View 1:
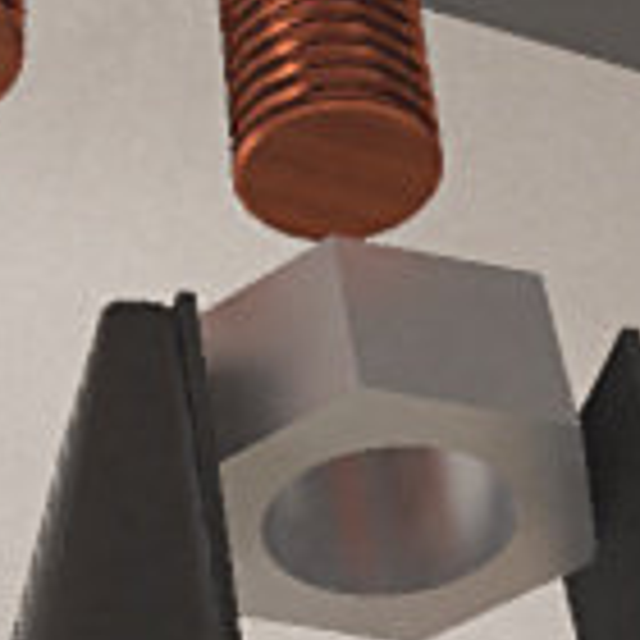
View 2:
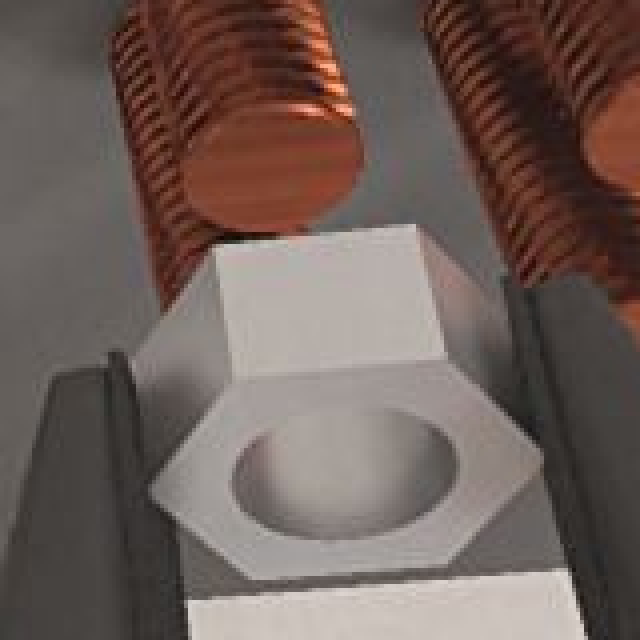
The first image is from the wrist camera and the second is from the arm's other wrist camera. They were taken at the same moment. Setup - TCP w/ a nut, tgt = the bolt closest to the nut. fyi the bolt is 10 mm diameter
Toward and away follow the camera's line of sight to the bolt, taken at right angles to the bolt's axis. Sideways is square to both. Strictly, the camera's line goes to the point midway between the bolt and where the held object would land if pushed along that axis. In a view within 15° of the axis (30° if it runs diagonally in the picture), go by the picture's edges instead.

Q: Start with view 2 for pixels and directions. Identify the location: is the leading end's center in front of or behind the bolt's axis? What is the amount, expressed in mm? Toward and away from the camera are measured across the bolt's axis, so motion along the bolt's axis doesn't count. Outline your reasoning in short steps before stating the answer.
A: View 2: leading end at (318, 339), bolt at (273, 173)
View 1: leading end at (360, 367), bolt at (337, 177)
Let g be the gap along the axis, d the offset away from view 2's camera, and s the offset to the right in view 2
s ≈ 0.0 mm
In view 2 it looks 8.5 mm out along the axis: 0.72 g + 0.69 d = 8.5
In view 1 it looks 8.5 mm out along the axis: 0.71 g - 0.66 d - 0.23 s = 8.5
Solving: g = 11.9 mm, d = -0.1 mm
=> in front, 0.1 mm
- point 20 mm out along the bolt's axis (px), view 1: (376, 515)
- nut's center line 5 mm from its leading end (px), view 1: (376, 457)
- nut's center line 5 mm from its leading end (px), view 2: (333, 417)
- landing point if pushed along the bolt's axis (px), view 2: (273, 173)
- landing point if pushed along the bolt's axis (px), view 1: (338, 177)
